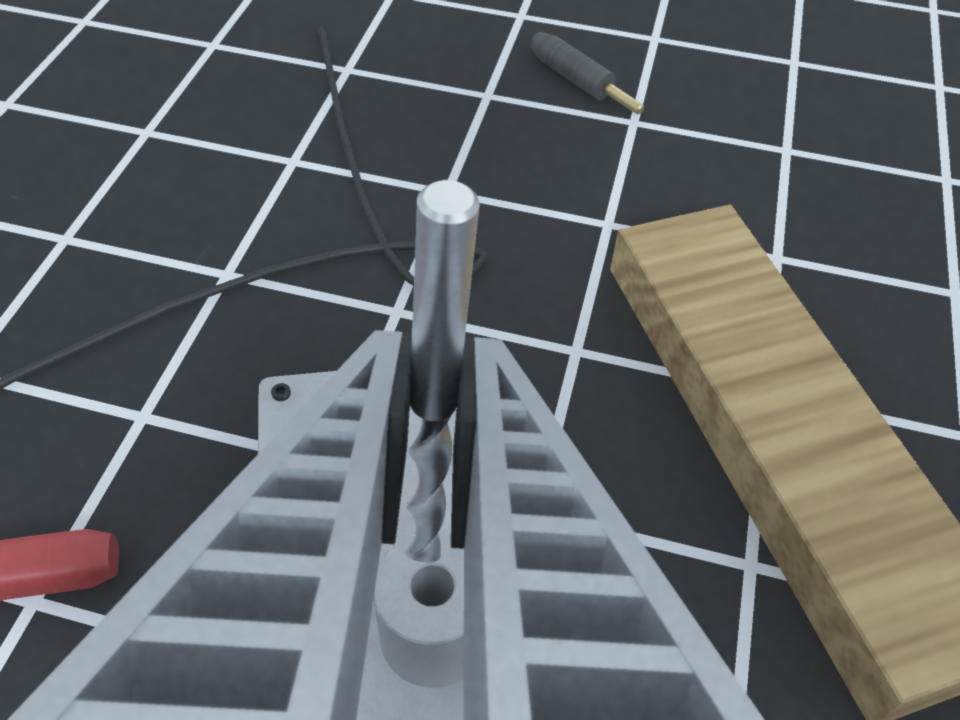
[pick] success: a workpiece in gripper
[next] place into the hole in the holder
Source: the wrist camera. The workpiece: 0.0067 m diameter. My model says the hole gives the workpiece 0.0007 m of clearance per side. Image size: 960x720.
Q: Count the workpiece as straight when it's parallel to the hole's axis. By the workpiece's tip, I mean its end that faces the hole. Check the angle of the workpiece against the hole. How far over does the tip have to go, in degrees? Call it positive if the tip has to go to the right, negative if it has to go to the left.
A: +3°

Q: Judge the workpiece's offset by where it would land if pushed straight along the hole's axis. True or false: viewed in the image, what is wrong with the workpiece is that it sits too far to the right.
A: False

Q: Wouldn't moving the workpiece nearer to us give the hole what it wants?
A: Yes
